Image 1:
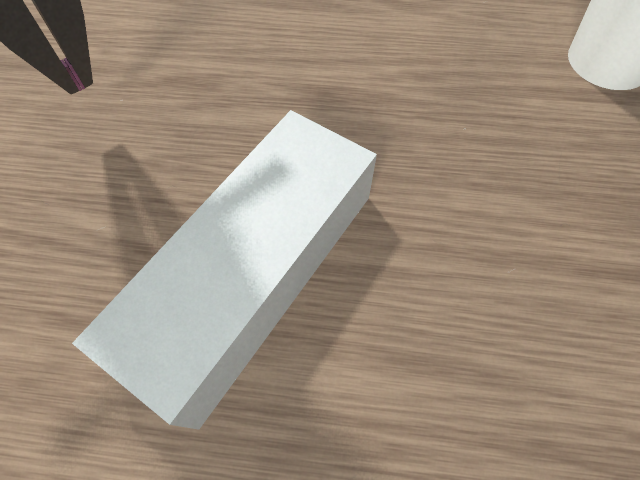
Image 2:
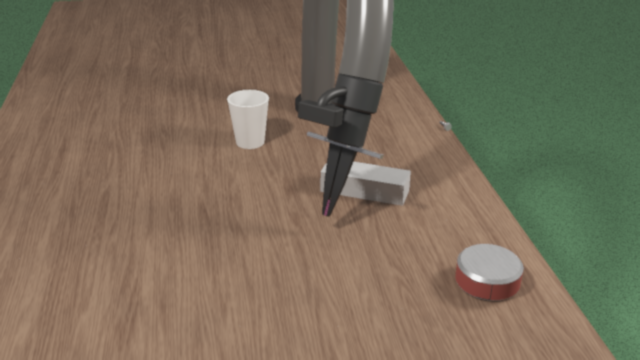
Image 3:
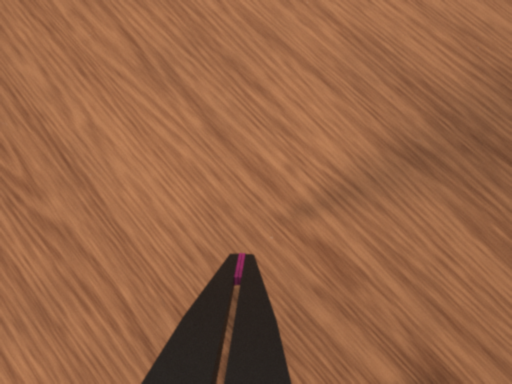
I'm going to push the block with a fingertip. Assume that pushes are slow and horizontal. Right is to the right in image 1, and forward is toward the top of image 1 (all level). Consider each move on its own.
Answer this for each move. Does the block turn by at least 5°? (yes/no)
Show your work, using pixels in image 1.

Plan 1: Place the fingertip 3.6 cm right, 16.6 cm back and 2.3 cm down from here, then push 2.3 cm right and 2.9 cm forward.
Center of mass: (248, 257)
Path: (92, 439) to (163, 363)
The line of the push goes through the center of mass.
That leaves almost no lever to turn it.
Answer: no

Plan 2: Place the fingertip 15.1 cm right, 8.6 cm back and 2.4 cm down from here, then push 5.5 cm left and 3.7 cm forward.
Center of mass: (248, 257)
Path: (371, 253) to (263, 190)
Looking along the push, its line passes 3.8 cm right of the center of mass.
Pushing on the right turns it counterclockwise.
Answer: yes
